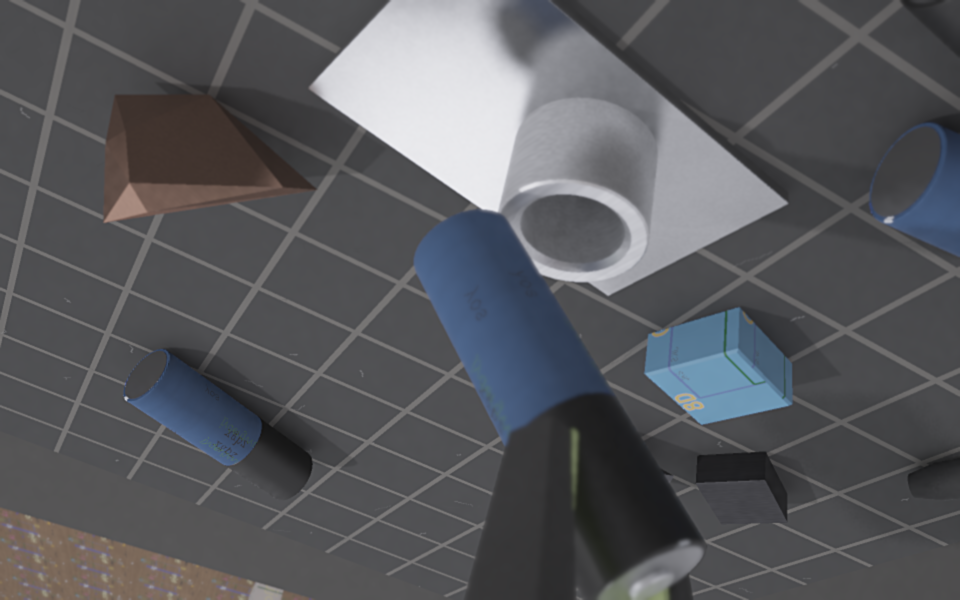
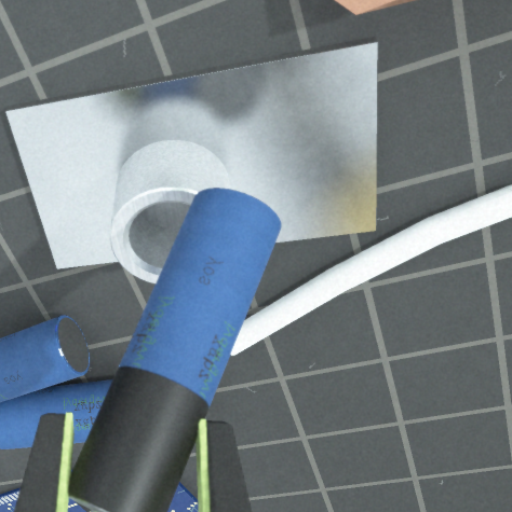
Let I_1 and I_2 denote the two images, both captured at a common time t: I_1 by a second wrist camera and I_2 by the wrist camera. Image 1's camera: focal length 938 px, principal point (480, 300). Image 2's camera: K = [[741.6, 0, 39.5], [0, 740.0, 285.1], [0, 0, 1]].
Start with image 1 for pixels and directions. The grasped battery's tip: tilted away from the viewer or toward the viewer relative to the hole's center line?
Away
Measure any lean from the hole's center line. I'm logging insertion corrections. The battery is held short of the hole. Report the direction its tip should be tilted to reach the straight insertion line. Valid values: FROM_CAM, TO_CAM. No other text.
TO_CAM
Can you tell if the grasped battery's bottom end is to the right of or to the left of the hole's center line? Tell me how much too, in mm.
18 mm left
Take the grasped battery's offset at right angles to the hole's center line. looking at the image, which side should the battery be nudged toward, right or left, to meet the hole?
right
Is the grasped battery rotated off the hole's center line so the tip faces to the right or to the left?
Left
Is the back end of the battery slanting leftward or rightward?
It slants rightward.
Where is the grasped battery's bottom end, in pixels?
(462, 246)
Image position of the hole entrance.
(571, 235)
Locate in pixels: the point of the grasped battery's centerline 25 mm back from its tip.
(523, 355)
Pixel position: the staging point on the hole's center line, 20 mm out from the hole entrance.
(555, 326)
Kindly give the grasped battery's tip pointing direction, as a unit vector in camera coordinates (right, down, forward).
[-0.40, -0.73, 0.56]
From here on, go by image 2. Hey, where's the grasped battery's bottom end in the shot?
(237, 212)
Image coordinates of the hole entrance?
(170, 240)
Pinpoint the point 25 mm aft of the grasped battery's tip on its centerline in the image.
(191, 320)
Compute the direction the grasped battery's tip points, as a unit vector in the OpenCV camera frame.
[0.43, -0.86, 0.28]
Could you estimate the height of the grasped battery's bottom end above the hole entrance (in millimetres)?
7
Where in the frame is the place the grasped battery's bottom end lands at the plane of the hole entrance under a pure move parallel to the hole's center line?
(235, 192)
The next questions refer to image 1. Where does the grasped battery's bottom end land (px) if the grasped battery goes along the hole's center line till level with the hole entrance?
(470, 214)
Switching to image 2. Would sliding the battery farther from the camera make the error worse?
No
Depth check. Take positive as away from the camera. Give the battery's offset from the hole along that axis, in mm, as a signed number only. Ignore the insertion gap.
-12
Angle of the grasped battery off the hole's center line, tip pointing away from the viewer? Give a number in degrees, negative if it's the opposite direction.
-27
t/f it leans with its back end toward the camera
false
